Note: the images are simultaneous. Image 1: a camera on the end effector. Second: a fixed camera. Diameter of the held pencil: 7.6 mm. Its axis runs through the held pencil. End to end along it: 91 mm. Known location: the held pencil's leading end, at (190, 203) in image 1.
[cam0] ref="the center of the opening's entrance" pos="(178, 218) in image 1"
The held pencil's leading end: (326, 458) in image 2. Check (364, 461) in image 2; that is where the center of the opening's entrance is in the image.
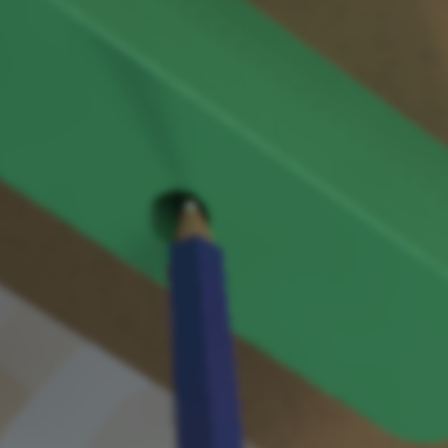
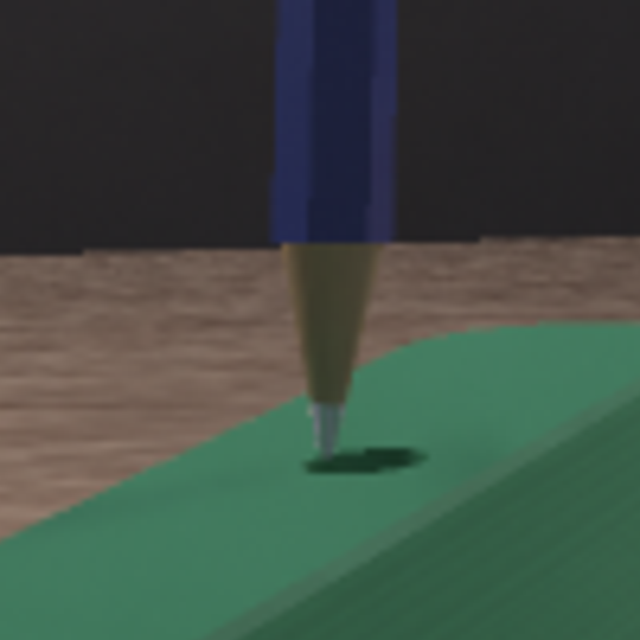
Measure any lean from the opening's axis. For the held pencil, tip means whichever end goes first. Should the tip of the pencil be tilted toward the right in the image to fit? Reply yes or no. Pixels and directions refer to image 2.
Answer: yes

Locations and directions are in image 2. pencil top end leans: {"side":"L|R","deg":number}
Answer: {"side":"R","deg":6}

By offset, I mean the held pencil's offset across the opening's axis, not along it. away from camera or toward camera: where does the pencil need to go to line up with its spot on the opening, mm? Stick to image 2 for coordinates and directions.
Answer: toward camera, 1.1 mm

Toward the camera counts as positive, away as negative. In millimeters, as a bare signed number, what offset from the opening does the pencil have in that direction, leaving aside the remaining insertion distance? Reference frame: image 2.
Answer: -1.1

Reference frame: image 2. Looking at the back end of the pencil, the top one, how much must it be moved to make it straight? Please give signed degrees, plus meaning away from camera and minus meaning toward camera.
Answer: -9°

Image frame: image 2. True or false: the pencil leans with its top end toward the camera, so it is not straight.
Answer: False

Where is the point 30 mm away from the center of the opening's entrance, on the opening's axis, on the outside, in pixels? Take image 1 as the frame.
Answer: (150, 319)

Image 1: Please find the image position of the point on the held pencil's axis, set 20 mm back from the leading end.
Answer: (196, 287)

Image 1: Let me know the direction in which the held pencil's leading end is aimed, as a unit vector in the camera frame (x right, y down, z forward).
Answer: [-0.13, -0.58, 0.80]

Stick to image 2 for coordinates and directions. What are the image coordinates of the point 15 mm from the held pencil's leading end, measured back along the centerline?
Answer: (332, 222)

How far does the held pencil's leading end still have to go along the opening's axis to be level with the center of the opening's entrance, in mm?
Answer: 0.2 mm

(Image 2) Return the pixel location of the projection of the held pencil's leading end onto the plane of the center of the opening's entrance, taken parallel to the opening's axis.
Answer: (326, 461)

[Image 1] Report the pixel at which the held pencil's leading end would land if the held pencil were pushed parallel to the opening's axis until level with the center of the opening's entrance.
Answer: (190, 203)
